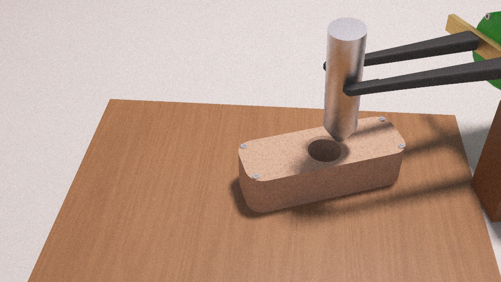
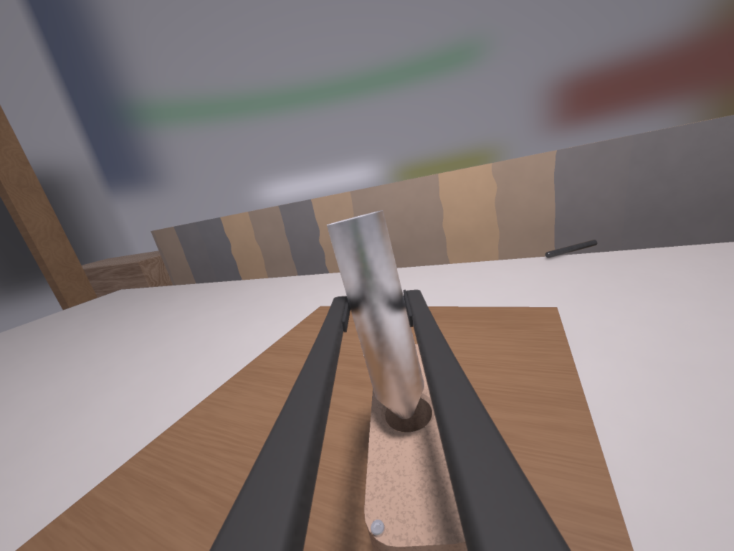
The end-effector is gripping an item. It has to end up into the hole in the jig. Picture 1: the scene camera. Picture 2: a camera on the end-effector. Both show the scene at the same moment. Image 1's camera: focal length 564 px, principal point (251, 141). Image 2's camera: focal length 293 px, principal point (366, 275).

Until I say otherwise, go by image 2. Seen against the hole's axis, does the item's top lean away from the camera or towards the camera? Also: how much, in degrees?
away, 4 deg
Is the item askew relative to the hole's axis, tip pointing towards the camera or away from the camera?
towards
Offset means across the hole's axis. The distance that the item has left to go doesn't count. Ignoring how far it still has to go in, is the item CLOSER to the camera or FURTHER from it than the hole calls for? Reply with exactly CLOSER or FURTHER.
CLOSER
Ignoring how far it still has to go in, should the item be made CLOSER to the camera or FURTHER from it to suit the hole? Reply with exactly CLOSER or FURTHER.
FURTHER
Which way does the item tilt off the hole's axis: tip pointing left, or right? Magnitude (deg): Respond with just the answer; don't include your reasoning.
right, 3 deg
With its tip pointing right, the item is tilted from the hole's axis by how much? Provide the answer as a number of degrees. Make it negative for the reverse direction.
+3
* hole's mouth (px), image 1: (324, 148)
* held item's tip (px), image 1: (339, 138)
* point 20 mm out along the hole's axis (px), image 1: (326, 127)
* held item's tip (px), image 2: (405, 413)
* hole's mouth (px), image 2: (407, 410)
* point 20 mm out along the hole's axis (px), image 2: (401, 378)
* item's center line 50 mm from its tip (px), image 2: (381, 318)
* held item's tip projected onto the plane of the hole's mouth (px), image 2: (408, 426)
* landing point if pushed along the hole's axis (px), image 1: (338, 146)
